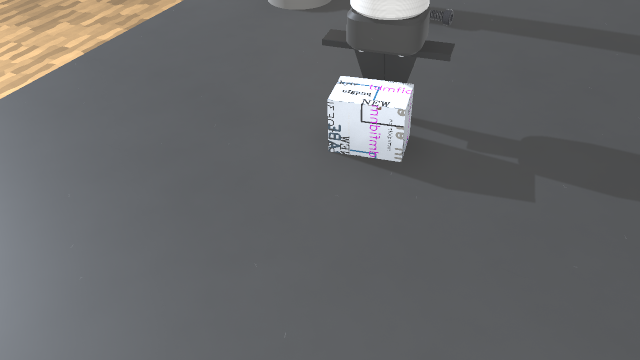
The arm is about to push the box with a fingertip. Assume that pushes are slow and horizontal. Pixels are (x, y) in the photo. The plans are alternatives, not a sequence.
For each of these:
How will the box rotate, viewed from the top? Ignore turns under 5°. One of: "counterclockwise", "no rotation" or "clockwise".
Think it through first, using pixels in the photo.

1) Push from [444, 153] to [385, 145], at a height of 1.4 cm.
Center of mass: [370, 118]
Looking along the push, its line passes 2.0 cm left of the center of mass.
Pushing on the left turns it clockwise.
Answer: clockwise

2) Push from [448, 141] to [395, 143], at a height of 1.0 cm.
Center of mass: [370, 118]
Looking along the push, its line passes 1.7 cm left of the center of mass.
Pushing on the left turns it clockwise.
Answer: clockwise

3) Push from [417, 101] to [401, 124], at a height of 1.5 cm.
Center of mass: [370, 118]
Looking along the push, its line passes 2.2 cm left of the center of mass.
Pushing on the left turns it clockwise.
Answer: clockwise

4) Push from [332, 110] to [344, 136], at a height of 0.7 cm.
Center of mass: [370, 118]
Looking along the push, its line passes 2.1 cm right of the center of mass.
Pushing on the right turns it counterclockwise.
Answer: counterclockwise

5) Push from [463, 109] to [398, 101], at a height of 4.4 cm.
Center of mass: [370, 118]
The line of the push goes through the center of mass.
That leaves almost no lever to turn it.
Answer: no rotation
